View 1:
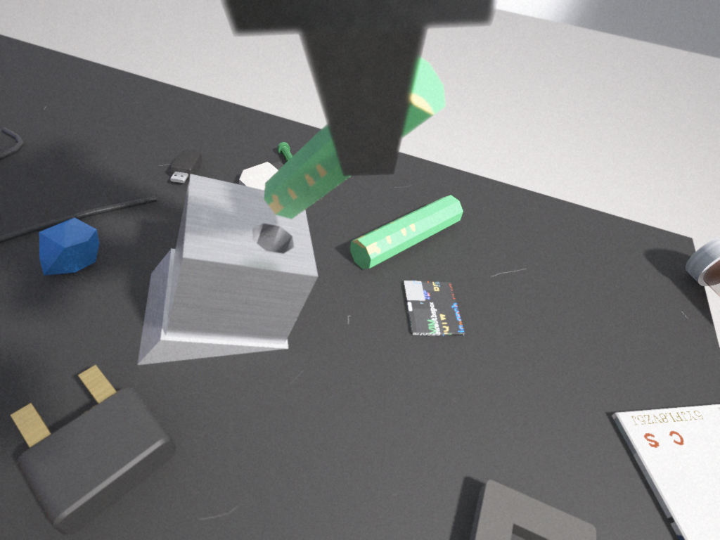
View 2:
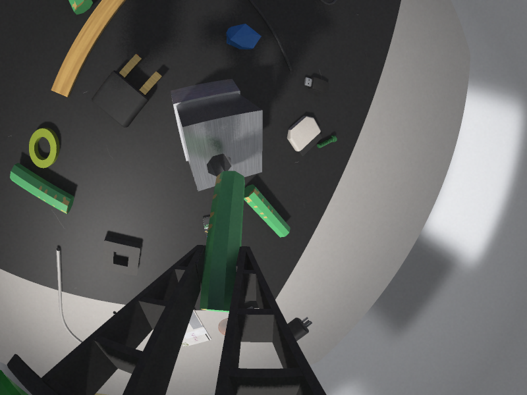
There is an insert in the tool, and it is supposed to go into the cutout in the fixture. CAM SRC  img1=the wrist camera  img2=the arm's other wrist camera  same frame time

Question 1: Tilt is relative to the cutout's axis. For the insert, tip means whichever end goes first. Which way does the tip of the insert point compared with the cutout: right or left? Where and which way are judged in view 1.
Left
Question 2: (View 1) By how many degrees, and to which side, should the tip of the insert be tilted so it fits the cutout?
17.7° to the right
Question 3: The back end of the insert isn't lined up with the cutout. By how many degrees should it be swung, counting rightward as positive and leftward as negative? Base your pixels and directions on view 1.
-17.7°
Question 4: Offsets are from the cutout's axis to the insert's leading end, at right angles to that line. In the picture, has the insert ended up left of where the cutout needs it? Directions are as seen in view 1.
Yes
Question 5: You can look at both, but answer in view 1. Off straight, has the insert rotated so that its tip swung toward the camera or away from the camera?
Away from the camera
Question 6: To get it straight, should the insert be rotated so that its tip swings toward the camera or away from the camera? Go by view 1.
Toward the camera
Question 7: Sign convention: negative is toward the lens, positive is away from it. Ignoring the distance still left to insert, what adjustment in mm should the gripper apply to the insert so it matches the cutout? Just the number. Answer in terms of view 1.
-1.3
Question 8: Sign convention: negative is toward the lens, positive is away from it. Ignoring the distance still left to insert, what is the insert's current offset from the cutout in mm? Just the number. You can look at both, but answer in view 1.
1.3
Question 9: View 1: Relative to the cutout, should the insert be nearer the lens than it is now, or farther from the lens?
Nearer
